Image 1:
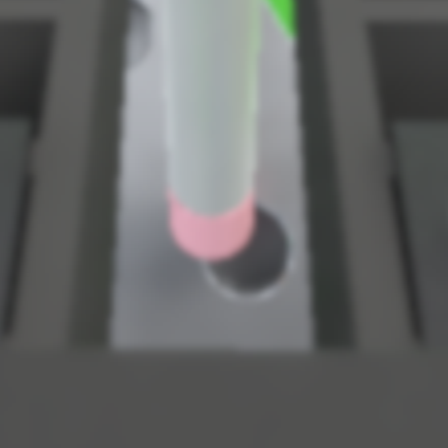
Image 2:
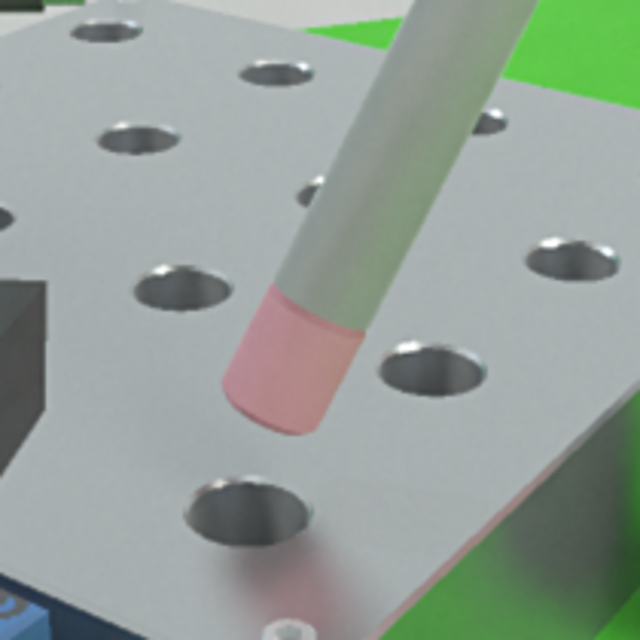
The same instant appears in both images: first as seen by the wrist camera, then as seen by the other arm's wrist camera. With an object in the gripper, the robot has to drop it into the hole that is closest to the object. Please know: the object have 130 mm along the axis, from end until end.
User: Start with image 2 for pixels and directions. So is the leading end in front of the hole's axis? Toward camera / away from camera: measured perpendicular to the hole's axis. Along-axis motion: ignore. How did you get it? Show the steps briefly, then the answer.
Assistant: Leading end at [265, 412], hole at [248, 510]
Gap along the axis ≈ 8.0 mm
Pushed straight in, it lands at [264, 479]
Its miss has a component of 31.0 px away from the viewer
Scale that way ≈ 5.34 px/mm
Offset = 31.0 / 5.34 = 5.8 mm
So: no
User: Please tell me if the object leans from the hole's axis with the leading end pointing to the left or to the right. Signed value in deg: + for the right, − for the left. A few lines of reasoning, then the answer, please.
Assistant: Leading end at [265, 412]
30 mm back along its center line: [397, 153]
If it were straight, that would be at [268, 138]
The difference has a component of 131.7 px to the right
At about 10.28 px/mm, that's 131.7 / 10.28 = 12.8 mm
Its tail end leans asin(12.8 / 30) = 25° that way, so its leading end points to the left
So: -25
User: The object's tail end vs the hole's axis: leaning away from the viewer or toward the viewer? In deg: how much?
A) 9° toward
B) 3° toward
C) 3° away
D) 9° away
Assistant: D
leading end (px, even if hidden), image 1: [211, 223]
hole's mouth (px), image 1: [247, 250]
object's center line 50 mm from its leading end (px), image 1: [210, 25]
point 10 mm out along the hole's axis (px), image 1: [246, 252]
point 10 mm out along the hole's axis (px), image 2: [248, 424]
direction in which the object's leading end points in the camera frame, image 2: [-0.45, 0.87, 0.19]
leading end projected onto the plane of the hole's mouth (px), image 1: [213, 222]
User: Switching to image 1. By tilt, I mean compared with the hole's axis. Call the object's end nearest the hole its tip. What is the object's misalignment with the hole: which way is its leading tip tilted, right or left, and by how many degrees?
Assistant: Left, 2 degrees
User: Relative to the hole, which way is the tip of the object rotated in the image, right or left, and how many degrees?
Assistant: Left, 2 degrees
